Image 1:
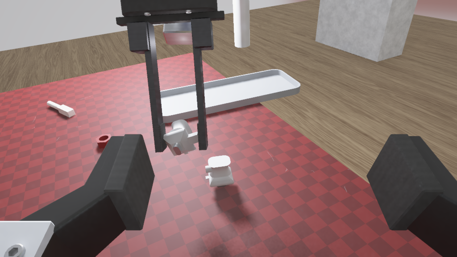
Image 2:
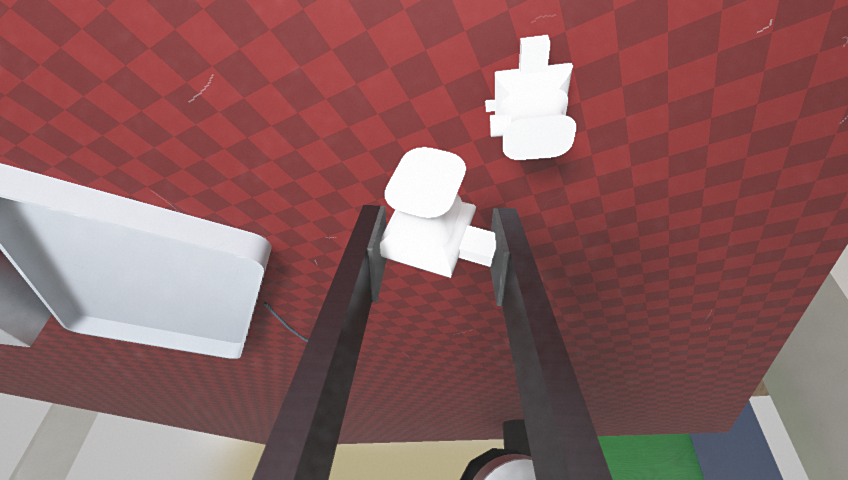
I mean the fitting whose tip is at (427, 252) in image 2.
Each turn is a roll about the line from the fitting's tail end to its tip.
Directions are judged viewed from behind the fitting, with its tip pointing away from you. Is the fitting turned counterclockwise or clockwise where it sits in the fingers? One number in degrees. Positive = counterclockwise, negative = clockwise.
-17
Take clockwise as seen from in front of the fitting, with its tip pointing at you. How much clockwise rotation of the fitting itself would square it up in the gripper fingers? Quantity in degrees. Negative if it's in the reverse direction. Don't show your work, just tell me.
17
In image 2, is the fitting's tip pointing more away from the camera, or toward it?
Away
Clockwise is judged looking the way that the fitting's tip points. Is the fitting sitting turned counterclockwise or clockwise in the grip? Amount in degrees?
Clockwise, 17°
